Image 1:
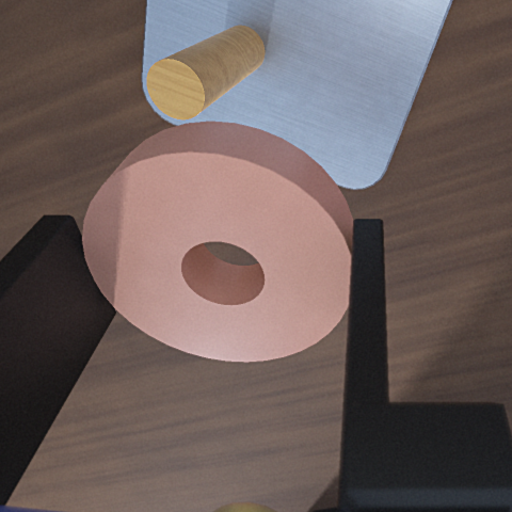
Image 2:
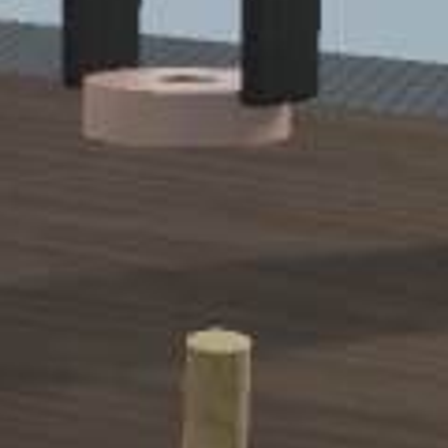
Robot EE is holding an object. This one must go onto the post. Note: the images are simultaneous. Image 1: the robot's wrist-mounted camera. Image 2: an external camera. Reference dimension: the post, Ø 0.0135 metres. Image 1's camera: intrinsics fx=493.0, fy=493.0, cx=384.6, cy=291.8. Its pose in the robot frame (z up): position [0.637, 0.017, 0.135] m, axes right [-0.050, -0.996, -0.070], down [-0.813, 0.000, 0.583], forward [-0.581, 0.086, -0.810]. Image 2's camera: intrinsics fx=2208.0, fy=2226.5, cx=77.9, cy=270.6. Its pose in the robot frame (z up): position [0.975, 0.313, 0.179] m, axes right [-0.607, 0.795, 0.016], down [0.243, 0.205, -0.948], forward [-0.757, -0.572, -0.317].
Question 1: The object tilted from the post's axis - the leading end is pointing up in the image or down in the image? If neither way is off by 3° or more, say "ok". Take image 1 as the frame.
Up
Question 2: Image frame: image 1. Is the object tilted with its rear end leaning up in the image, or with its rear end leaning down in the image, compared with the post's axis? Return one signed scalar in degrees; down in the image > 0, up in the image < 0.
5
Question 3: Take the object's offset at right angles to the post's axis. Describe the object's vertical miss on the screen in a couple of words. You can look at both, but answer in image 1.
Too far down
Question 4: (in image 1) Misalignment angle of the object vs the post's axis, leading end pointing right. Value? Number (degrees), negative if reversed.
-5
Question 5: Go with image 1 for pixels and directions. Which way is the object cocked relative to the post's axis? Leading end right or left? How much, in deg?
Left, 5°
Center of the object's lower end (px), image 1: [237, 236]
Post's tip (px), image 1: [175, 90]
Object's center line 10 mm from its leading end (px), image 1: [225, 269]
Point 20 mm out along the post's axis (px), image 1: [134, 115]
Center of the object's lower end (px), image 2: [186, 133]
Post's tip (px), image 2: [219, 341]
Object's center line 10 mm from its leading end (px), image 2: [186, 87]
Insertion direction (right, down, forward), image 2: [-0.02, 0.95, 0.32]
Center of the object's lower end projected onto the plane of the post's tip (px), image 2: [180, 296]
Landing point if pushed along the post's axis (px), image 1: [283, 163]
